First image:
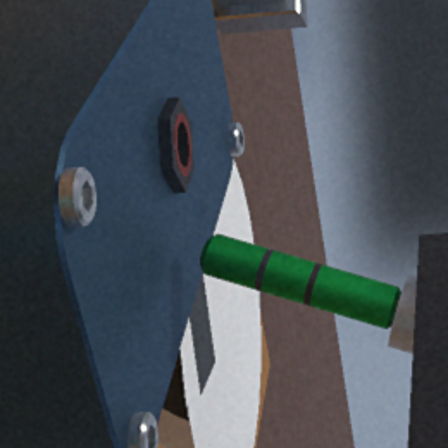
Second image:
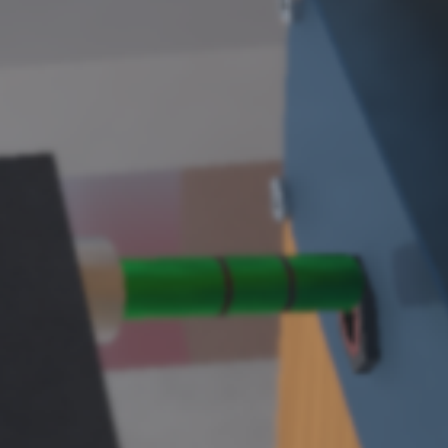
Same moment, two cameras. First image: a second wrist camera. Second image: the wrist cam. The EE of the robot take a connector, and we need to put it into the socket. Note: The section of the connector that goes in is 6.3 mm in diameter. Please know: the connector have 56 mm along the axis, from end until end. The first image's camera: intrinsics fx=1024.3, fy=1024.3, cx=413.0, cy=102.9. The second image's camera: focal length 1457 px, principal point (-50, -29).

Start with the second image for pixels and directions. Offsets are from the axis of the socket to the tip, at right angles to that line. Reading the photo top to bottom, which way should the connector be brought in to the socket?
Toward the bottom
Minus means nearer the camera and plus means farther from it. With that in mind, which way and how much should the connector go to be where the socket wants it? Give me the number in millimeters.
+15.8 mm
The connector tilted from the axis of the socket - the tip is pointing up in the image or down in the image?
Down
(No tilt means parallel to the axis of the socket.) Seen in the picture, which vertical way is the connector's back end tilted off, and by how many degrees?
Up, 2°
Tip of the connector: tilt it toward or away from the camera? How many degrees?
Toward, 21°
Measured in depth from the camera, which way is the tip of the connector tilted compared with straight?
Away from the camera
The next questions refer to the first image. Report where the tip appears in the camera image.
(205, 252)
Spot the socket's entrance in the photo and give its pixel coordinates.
(183, 144)
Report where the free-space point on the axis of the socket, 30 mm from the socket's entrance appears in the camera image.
(381, 128)
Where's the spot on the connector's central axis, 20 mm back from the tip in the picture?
(333, 290)
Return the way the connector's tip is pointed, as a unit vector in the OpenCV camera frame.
[-0.96, -0.26, 0.11]
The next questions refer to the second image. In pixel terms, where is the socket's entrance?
(348, 315)
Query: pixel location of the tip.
(353, 281)
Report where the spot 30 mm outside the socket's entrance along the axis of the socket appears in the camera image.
(98, 334)
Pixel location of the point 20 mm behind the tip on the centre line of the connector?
(189, 286)
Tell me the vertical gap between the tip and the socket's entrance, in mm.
2.4 mm
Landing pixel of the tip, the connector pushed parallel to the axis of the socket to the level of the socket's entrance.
(375, 279)
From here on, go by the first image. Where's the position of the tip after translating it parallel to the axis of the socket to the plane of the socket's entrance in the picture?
(189, 253)
